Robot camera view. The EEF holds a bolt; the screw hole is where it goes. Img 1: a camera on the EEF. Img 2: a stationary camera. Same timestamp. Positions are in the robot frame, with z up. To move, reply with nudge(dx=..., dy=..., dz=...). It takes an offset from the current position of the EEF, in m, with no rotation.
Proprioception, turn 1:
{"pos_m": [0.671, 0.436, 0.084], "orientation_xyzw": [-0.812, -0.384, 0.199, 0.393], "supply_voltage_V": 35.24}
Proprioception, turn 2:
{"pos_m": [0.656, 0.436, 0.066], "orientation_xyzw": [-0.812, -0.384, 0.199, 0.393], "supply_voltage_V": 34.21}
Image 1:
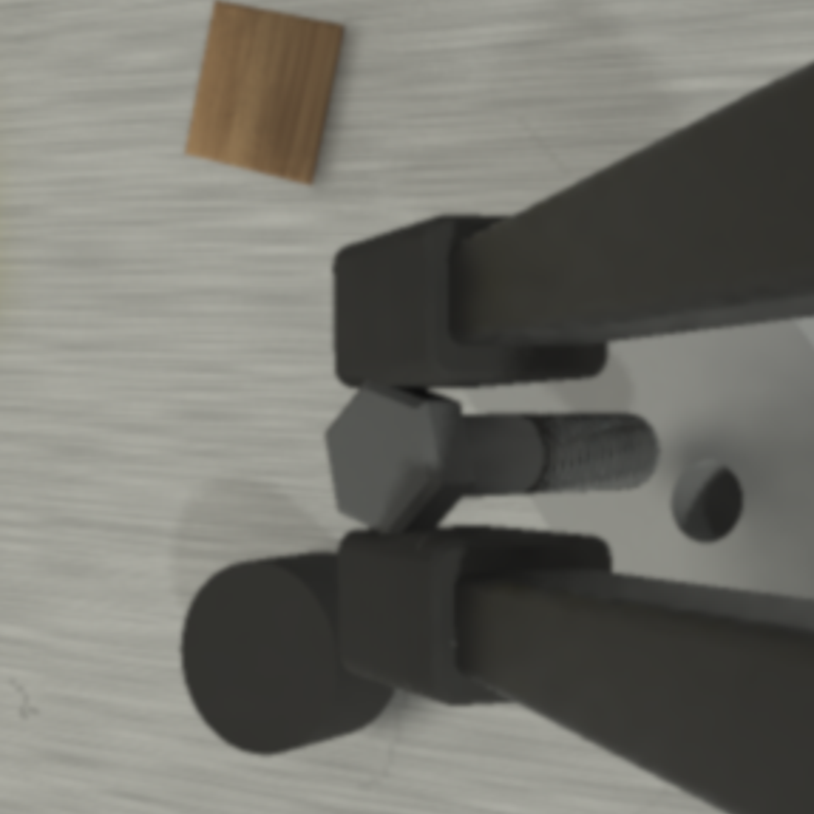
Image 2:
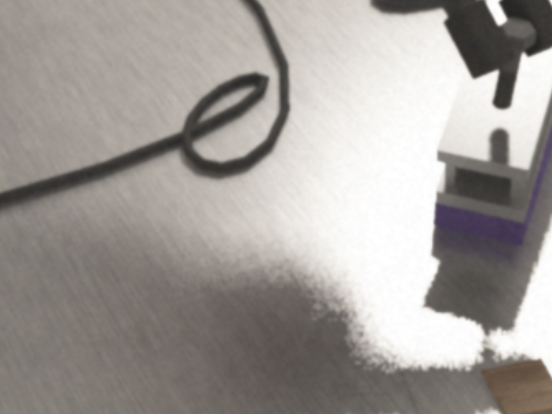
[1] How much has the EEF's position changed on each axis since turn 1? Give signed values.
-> [-0.015, 0.000, -0.018]
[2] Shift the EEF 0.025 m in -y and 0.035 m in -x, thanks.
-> nudge(dx=-0.035, dy=-0.025, dz=0.000)
